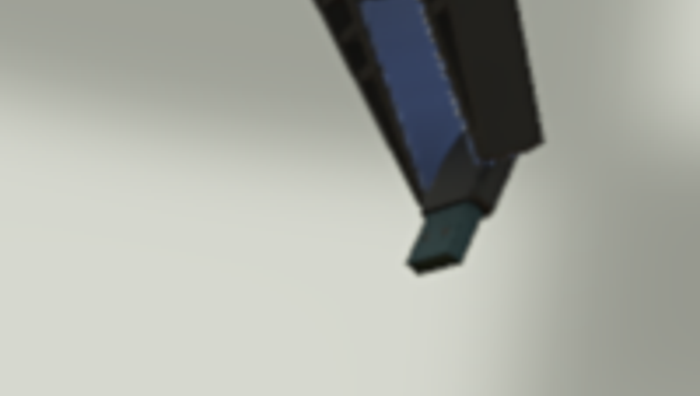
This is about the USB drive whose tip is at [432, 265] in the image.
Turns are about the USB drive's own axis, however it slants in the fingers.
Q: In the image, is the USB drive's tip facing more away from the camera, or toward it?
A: toward

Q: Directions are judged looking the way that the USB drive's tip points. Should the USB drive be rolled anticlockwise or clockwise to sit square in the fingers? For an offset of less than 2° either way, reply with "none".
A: clockwise
